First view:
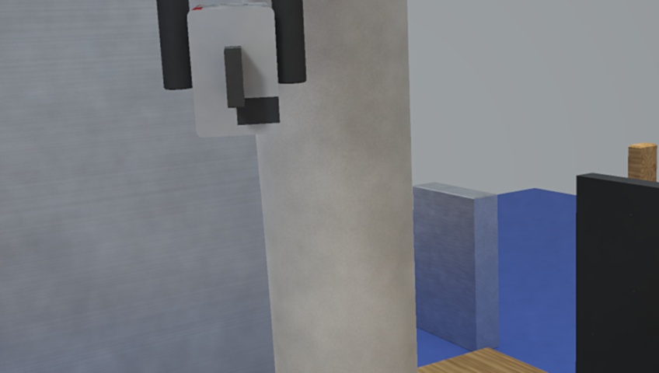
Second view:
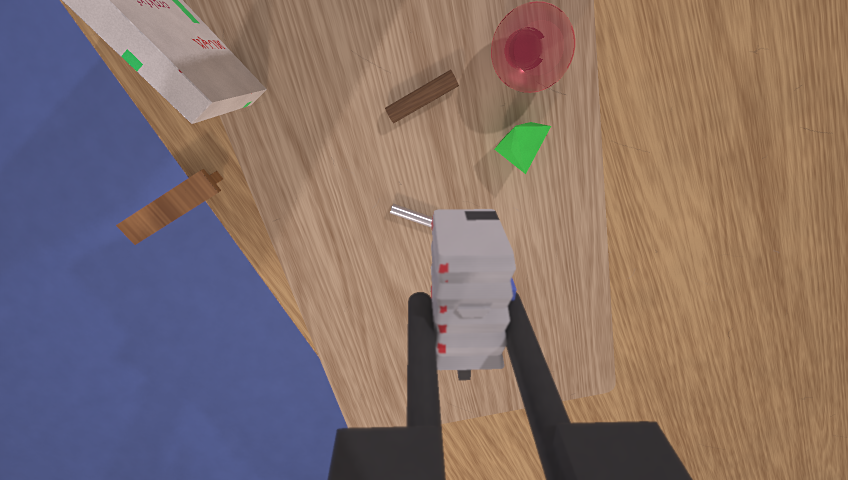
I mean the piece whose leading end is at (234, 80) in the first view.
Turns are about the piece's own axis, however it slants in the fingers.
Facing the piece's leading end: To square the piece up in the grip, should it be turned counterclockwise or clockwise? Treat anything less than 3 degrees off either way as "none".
none
